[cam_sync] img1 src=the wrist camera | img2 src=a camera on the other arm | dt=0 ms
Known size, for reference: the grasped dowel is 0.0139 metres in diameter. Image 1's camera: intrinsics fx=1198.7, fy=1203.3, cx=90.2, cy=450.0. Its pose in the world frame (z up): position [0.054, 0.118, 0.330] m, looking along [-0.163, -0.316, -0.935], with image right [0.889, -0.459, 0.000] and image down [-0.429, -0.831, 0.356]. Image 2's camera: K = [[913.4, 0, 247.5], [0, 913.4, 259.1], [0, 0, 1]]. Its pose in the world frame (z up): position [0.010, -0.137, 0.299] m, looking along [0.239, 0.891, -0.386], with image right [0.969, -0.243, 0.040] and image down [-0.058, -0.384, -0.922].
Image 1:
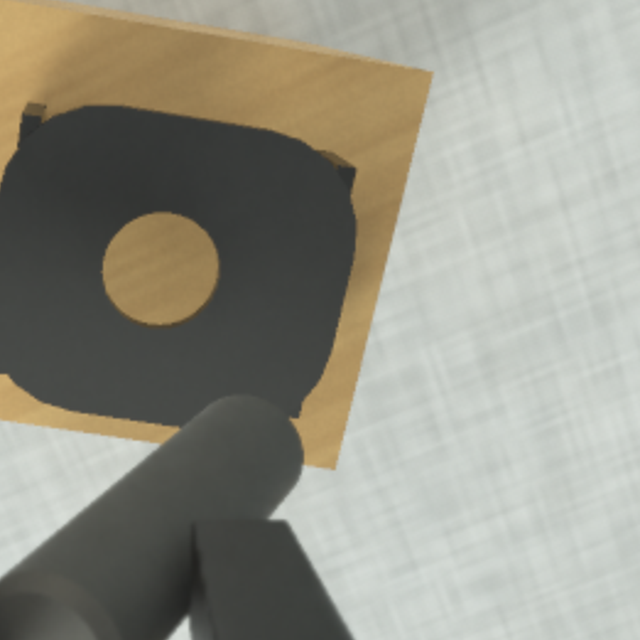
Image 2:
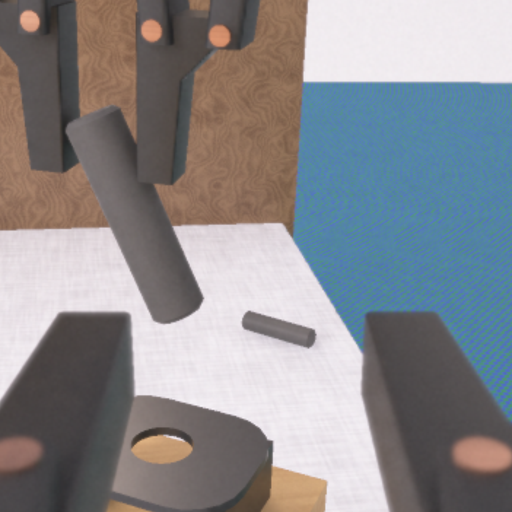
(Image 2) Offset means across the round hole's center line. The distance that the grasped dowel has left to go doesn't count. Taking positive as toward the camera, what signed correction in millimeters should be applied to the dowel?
-12.5 mm

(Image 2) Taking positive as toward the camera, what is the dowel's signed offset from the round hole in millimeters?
+12.5 mm

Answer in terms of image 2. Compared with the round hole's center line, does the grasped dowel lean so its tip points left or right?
right

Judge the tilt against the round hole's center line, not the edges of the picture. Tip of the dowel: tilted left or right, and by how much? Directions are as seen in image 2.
Right by 24°

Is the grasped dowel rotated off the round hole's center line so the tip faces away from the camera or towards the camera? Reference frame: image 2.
towards

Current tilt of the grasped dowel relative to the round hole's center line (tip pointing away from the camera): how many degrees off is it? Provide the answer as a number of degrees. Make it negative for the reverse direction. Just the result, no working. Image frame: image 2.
-9
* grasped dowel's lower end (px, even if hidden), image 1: (249, 448)
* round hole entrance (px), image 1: (161, 271)
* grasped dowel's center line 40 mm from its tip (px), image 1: (109, 588)
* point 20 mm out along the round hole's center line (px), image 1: (169, 304)
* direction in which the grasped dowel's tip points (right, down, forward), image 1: [0.43, -0.31, 0.85]
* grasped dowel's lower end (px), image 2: (180, 313)
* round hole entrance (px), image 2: (162, 444)
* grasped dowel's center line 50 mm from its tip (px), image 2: (96, 127)
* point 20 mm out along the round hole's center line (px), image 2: (162, 383)
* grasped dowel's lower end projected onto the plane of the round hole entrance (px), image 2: (178, 471)
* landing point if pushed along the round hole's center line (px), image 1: (211, 339)

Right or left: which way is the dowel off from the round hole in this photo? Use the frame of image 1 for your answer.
It's off to the right.

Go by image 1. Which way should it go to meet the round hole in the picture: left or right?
Left
